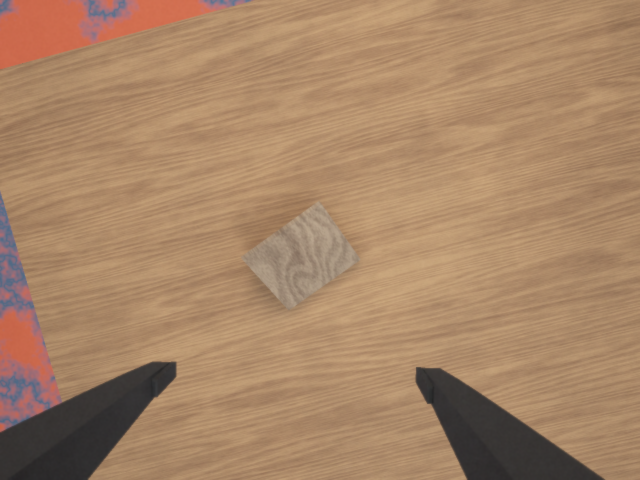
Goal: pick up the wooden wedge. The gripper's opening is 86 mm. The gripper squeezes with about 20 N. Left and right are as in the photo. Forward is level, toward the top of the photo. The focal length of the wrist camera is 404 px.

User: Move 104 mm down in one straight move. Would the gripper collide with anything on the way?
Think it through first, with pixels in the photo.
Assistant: Path of the gripper's tip: [295, 371] to [308, 307]
Height above the table: 116 mm to 11 mm
Nothing is in the way.
Answer: No.
